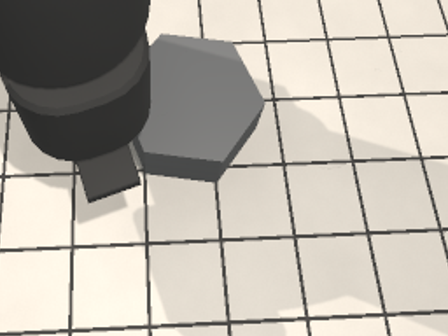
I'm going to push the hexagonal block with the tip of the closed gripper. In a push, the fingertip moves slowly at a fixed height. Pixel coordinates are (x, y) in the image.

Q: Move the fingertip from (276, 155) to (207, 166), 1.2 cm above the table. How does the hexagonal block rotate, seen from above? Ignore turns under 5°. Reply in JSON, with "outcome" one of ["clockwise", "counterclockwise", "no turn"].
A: {"outcome": "clockwise"}
